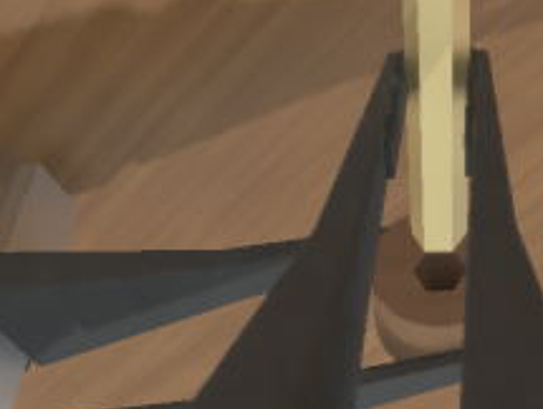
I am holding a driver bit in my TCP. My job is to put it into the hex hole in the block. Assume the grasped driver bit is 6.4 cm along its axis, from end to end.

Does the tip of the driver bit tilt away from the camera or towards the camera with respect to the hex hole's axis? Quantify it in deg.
0 degrees
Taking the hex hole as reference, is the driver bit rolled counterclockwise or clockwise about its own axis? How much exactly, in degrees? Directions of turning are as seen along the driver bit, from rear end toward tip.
0 degrees
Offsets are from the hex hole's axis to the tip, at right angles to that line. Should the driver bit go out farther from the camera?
Yes
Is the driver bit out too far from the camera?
No
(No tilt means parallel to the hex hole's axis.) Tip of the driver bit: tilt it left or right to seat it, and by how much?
Right by 2°
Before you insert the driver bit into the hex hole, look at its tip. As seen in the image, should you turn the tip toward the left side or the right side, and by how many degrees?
The right side, 2 degrees
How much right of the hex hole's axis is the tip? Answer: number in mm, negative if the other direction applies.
0.2
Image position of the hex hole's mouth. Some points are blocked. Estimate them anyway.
(440, 271)
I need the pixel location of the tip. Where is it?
(439, 233)
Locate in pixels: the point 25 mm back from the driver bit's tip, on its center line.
(437, 134)
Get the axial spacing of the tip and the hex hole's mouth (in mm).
16.7
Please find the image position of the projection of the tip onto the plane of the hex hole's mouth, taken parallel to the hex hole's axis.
(443, 291)
